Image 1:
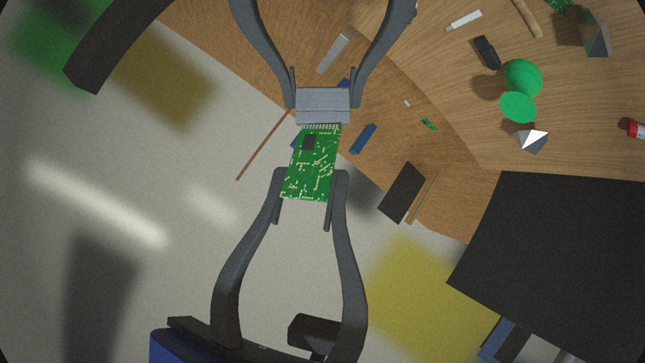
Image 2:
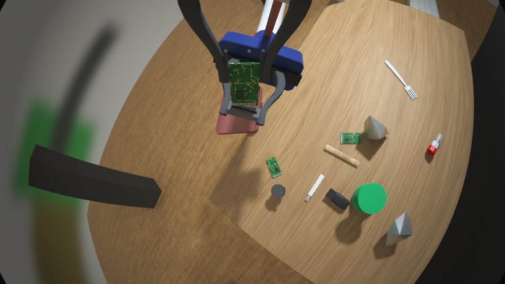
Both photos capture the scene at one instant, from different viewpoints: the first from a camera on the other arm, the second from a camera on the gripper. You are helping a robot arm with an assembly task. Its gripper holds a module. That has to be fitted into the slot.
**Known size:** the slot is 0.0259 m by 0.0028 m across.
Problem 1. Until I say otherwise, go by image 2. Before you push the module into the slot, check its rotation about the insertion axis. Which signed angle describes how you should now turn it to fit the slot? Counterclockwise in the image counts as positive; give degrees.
-15.2°

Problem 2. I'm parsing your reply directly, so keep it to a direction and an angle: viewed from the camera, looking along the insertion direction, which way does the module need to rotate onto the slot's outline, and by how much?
clockwise 15.2°

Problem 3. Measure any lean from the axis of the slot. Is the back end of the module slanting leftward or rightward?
It slants leftward.

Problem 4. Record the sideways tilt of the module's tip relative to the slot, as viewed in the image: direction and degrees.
Right, 3.9°

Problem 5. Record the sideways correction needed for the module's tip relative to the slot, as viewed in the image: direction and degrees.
Left, 3.9°

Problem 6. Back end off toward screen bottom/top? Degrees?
Toward screen top, 29.2°

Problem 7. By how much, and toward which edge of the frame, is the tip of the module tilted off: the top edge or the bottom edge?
29.2° toward the bottom edge

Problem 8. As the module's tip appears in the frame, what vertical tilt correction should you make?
Tip tilted up

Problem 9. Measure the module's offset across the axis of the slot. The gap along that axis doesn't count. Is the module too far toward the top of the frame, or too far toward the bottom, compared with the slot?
Too far toward the top
